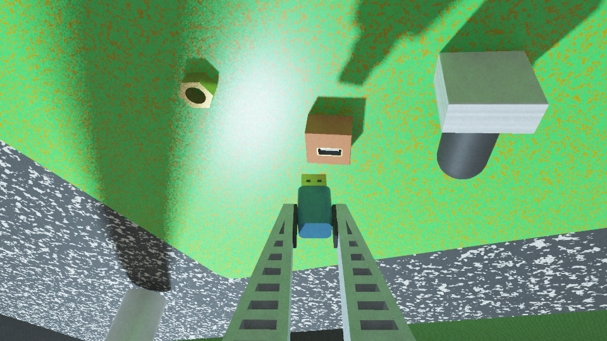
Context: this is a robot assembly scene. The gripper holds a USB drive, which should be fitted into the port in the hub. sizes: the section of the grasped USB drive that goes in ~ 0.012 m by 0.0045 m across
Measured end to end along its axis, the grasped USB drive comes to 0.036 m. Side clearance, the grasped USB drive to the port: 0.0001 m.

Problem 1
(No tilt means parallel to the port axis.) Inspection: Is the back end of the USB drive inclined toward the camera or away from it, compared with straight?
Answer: The back end is inclined 14° toward the camera.

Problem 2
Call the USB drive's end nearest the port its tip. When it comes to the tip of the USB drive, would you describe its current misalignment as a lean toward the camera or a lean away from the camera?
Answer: Away

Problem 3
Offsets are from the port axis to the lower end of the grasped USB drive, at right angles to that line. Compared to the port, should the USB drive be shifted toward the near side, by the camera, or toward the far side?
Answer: Toward the far side, 2.8 mm.

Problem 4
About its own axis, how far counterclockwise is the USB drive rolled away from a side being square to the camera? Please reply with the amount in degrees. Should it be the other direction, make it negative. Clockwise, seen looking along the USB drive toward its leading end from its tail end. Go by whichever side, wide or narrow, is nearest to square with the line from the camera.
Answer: -2

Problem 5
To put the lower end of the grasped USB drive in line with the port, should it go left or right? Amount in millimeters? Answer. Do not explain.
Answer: right, 6.5 mm

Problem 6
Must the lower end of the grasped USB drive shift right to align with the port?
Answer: yes

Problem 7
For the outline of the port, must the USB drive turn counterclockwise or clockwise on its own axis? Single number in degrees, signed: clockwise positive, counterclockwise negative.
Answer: -2

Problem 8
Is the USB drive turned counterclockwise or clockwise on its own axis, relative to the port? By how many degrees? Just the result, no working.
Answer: clockwise, 2°

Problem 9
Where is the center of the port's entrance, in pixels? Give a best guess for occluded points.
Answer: [329, 152]

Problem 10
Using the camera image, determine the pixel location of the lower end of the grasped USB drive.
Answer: [313, 177]

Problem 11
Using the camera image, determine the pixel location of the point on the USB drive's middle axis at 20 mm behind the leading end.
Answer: [314, 204]

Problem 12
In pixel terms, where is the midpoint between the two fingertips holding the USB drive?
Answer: [314, 210]

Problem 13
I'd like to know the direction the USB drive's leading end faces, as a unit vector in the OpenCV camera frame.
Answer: [0.01, -0.61, 0.80]

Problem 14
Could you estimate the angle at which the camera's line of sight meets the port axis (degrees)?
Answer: 48°

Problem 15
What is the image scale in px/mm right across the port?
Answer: 1.9

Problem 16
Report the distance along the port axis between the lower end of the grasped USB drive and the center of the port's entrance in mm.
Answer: 20.4 mm

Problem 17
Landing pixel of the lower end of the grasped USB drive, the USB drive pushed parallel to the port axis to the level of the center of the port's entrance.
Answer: [317, 146]

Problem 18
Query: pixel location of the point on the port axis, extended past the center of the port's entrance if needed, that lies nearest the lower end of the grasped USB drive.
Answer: [326, 182]
